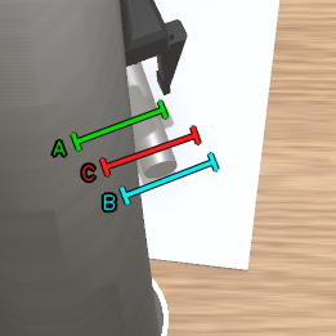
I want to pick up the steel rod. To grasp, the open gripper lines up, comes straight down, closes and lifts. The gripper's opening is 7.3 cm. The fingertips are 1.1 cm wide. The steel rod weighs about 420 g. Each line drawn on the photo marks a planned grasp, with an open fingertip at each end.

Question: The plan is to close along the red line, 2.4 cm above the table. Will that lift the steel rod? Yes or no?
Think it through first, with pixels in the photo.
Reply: Open fingertips: (105, 167) and (195, 135)
Way in: clear.
The fingers overlap it by 0.2 cm from their tips.
They meet a corner or a slope.
That's too steep for friction to hold.
Answer: No
